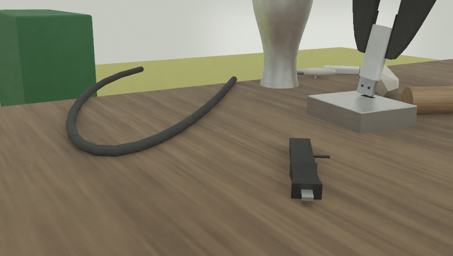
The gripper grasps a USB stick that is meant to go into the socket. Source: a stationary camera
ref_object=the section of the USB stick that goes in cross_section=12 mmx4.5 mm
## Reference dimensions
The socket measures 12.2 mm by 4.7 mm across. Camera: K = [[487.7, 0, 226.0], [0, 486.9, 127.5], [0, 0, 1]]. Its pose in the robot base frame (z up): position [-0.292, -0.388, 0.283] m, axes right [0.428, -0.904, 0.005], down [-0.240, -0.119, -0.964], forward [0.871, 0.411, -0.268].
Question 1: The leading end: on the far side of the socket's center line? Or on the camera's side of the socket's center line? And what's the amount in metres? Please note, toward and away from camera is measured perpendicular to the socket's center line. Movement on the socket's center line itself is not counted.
Unclear from this view: somewhere between 0.0080 m to the camera's side and 0.0080 m to the far side. A closer look or another angle would help.
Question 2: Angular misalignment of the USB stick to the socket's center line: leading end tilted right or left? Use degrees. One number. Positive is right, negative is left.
-10
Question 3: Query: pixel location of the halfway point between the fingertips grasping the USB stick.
x=376, y=55
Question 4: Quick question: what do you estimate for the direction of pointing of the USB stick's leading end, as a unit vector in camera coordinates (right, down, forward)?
[-0.17, 0.93, 0.33]
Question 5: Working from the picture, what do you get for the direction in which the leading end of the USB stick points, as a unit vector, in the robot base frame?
[-0.01, 0.18, -0.98]
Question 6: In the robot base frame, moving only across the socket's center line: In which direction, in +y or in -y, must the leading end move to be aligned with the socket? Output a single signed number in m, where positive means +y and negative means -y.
-0.0026
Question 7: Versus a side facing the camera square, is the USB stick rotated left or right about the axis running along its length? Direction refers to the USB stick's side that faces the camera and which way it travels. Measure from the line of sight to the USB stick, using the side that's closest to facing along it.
left
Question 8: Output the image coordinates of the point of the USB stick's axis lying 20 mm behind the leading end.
x=372, y=67
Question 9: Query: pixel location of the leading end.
x=364, y=94
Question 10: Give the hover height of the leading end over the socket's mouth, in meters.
0.0012
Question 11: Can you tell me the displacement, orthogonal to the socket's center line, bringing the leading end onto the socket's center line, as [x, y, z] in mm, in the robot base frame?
[-2.2, -2.6, 0.0]
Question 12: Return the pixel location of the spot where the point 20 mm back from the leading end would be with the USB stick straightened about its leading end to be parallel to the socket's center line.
x=367, y=66
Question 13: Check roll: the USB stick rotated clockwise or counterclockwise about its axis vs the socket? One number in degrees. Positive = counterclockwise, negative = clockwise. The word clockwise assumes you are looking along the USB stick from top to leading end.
22
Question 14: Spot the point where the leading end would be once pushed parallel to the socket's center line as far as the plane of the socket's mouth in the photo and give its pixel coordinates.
x=364, y=95
